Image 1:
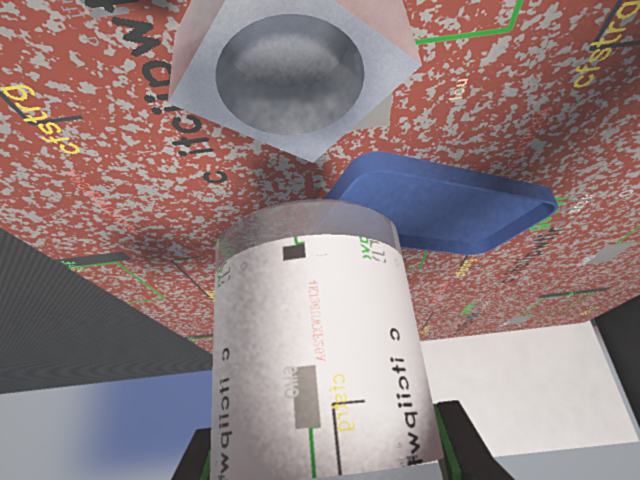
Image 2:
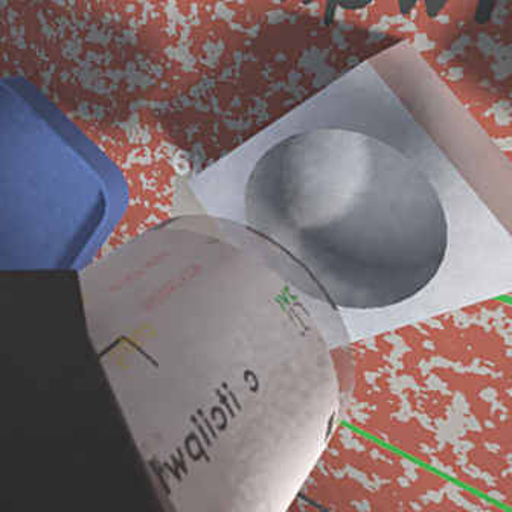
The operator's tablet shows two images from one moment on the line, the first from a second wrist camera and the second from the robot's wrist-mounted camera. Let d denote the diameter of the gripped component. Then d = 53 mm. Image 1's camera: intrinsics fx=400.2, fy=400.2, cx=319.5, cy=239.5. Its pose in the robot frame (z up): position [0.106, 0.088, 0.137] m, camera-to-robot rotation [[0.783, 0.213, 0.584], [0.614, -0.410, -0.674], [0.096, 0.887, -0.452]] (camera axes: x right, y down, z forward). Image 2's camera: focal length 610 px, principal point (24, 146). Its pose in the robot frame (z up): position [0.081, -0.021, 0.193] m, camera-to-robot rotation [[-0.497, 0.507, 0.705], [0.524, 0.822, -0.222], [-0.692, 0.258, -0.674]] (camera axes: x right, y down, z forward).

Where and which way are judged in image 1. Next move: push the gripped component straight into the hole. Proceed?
Yes. It's lined up and straight, so push it straight in.
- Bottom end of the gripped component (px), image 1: (307, 244)
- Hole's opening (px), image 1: (291, 84)
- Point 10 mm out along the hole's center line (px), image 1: (293, 104)
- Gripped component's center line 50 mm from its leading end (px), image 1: (324, 428)
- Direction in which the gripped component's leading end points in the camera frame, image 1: [-0.10, -0.89, 0.45]
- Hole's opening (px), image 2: (334, 220)
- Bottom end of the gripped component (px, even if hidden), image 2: (226, 326)
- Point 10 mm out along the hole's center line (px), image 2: (322, 232)
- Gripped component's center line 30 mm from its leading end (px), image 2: (149, 400)
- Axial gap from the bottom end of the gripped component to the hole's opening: 0.0668 m
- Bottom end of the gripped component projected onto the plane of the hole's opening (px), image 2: (333, 221)
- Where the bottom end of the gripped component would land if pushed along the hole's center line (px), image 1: (292, 84)
